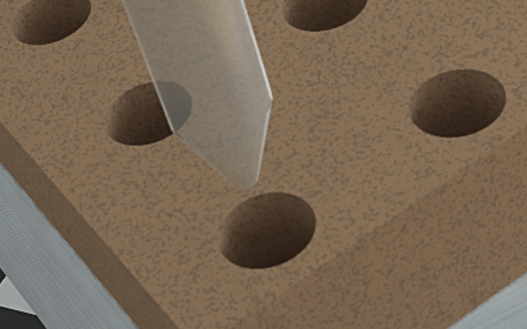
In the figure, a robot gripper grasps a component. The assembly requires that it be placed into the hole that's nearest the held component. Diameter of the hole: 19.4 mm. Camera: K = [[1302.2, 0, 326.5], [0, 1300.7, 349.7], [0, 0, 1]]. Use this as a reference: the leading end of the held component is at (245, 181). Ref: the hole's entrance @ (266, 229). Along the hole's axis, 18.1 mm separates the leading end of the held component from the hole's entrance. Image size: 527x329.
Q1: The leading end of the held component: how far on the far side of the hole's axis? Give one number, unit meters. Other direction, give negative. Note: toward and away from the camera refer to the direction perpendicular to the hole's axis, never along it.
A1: -0.0047

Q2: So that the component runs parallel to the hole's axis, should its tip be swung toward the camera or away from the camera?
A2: away

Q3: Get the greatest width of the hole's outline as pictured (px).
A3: 101 px

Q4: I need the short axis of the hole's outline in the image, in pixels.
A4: 73 px

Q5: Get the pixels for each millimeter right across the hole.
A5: 5.2

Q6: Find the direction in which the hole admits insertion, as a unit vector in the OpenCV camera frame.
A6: [0.20, 0.59, 0.78]

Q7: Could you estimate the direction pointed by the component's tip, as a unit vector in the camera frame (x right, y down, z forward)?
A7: [0.22, 0.67, 0.71]

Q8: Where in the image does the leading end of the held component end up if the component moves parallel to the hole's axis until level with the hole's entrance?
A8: (269, 247)
